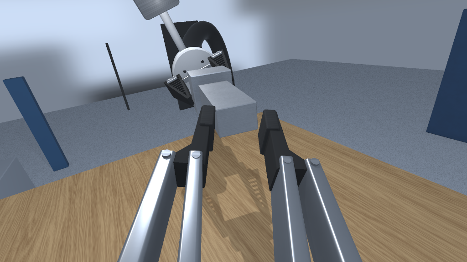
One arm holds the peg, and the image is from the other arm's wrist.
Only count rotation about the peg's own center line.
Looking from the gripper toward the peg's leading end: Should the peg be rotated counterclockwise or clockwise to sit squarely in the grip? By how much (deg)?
clockwise, 20°
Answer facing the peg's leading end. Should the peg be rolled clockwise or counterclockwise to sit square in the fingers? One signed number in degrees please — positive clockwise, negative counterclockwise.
-20
